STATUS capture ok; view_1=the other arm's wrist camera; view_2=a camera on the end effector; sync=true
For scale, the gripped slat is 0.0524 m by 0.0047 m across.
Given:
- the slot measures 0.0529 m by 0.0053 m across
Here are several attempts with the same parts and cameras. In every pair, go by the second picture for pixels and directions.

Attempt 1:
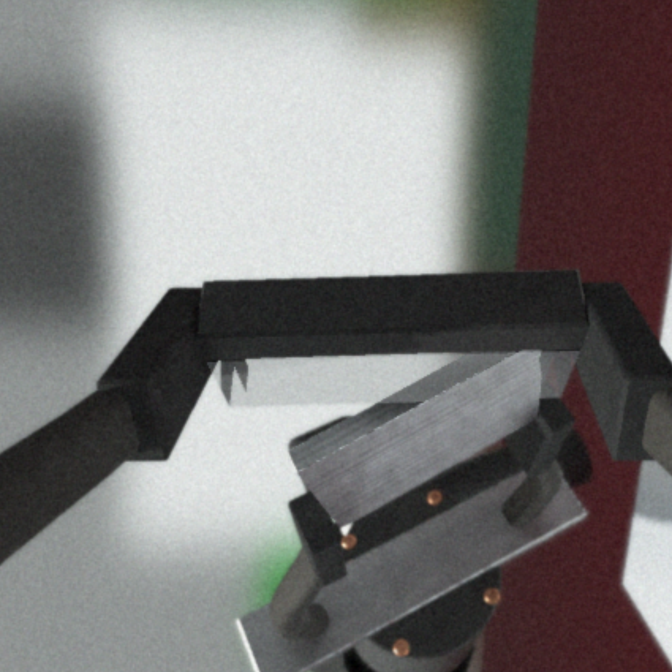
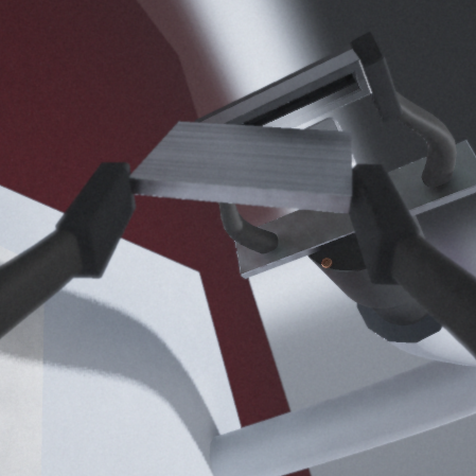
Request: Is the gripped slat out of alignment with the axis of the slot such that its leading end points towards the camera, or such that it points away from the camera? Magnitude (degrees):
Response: Towards, 2°
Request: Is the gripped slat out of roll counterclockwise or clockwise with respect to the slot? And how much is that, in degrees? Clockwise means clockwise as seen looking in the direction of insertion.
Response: Clockwise, 26°
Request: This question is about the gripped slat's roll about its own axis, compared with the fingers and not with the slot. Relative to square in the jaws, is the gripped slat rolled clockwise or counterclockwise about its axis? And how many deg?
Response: 0°
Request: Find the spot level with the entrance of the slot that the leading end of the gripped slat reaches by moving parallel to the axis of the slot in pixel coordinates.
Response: (262, 130)
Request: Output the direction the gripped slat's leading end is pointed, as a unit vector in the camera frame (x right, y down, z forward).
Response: [0.21, -0.52, 0.83]

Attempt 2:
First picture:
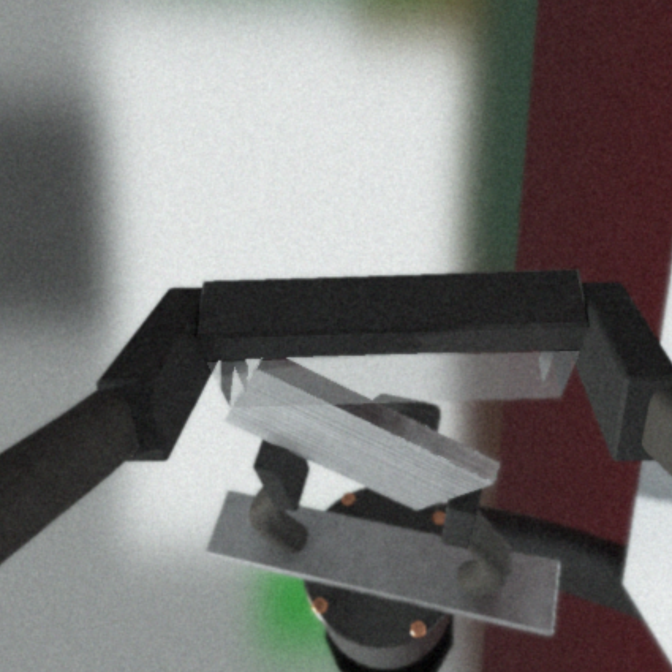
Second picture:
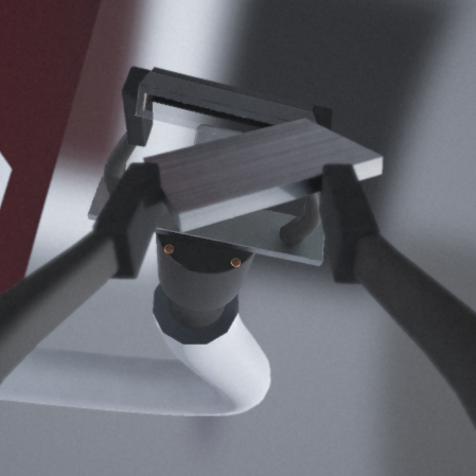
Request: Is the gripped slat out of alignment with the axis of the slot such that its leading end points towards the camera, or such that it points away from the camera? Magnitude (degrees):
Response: Away, 9°
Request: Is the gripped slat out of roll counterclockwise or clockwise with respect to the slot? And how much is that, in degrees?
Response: Counterclockwise, 20°
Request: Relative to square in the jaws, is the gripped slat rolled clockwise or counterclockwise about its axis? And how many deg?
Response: Counterclockwise, 6°
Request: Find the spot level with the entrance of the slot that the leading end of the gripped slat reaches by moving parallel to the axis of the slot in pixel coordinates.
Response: (231, 129)
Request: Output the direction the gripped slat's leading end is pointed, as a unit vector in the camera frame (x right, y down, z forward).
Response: [-0.36, -0.42, 0.83]

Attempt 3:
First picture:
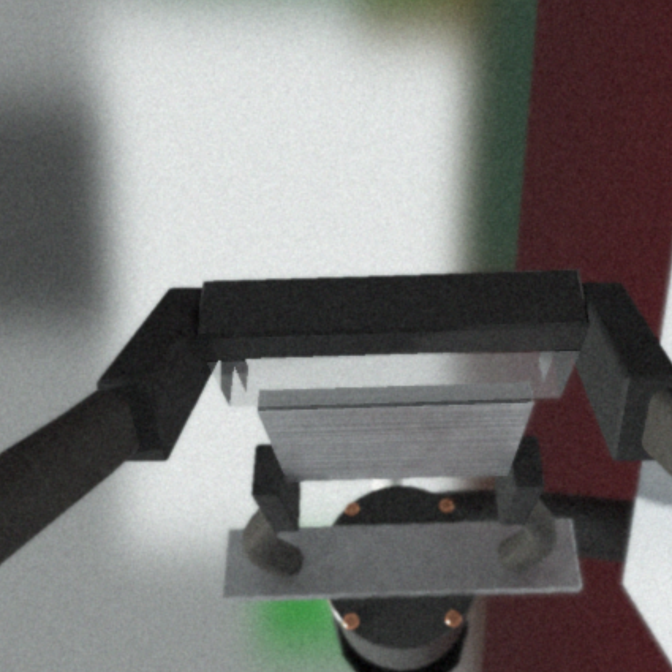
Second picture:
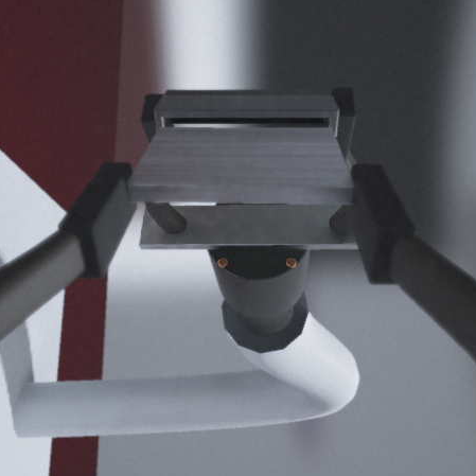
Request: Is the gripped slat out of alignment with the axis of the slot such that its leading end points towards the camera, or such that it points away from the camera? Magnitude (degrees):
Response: 0°
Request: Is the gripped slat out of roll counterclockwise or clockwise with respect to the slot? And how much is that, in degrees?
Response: 0°
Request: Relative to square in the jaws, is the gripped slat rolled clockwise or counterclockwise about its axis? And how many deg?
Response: 0°
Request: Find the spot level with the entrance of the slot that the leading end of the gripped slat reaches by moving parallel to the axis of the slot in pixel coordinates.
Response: (245, 126)
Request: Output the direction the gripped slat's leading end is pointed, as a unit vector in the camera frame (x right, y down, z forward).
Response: [0.05, -0.51, 0.86]

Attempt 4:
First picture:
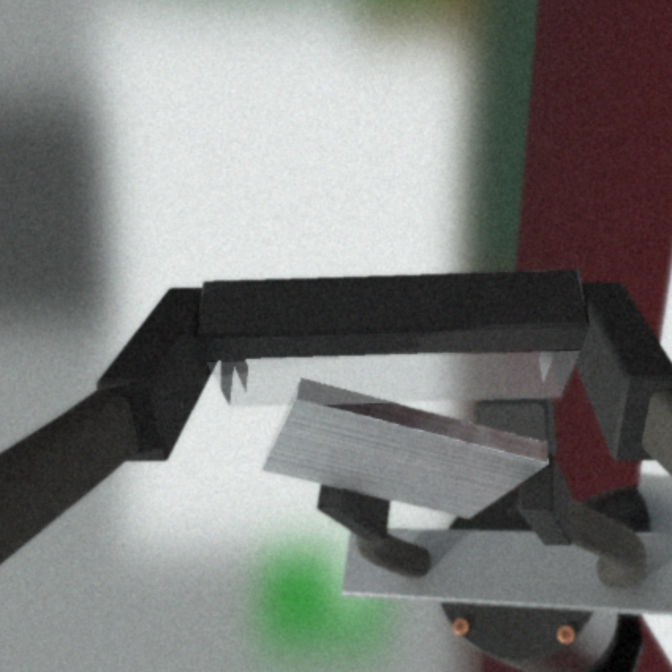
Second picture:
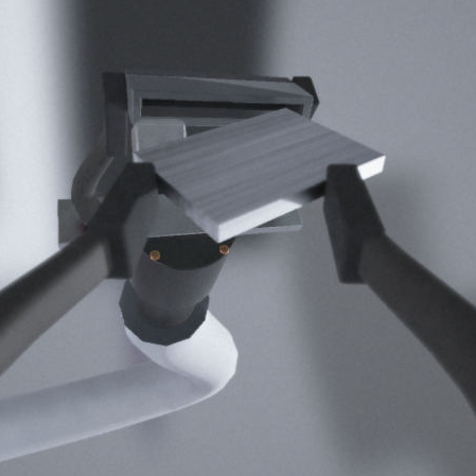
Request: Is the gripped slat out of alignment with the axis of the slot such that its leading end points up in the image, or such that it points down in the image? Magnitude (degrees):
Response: Up, 2°
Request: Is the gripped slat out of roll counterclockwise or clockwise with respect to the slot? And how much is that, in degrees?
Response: Counterclockwise, 8°
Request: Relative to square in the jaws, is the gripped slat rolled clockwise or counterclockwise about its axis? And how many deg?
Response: Clockwise, 2°
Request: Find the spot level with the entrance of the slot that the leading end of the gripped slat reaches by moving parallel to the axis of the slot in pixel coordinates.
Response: (206, 119)
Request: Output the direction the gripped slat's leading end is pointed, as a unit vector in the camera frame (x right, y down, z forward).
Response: [-0.59, -0.47, 0.65]
